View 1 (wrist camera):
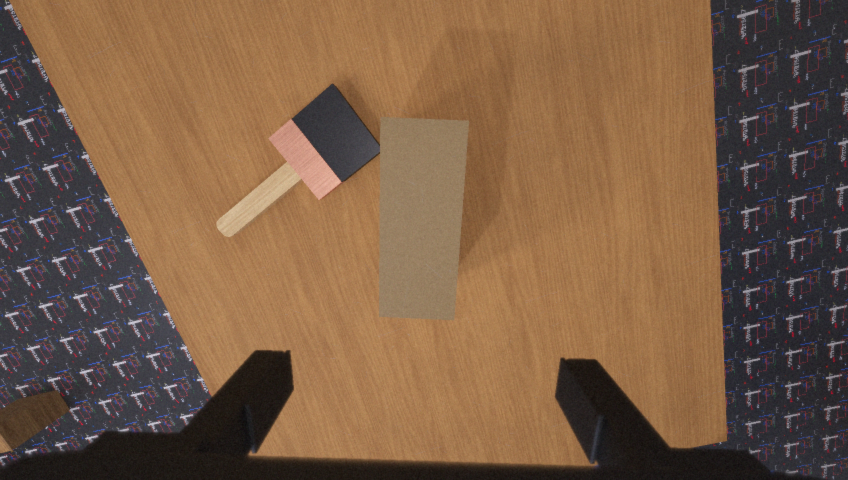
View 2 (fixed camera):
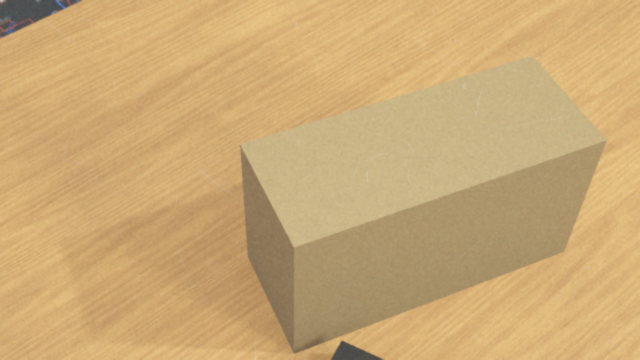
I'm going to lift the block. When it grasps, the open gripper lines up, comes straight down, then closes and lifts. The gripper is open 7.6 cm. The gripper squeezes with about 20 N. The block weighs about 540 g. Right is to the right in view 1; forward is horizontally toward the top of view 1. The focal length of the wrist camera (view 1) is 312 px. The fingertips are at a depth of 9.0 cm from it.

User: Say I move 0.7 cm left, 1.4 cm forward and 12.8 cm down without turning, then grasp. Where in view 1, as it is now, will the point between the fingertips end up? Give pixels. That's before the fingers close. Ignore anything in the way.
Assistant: (417, 229)

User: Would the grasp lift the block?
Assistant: No.

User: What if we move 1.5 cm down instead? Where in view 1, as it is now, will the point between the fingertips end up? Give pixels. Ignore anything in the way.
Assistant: (424, 343)

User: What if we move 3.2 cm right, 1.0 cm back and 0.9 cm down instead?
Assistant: (524, 381)

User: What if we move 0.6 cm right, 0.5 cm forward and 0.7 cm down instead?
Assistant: (445, 345)

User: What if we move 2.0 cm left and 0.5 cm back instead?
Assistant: (355, 386)
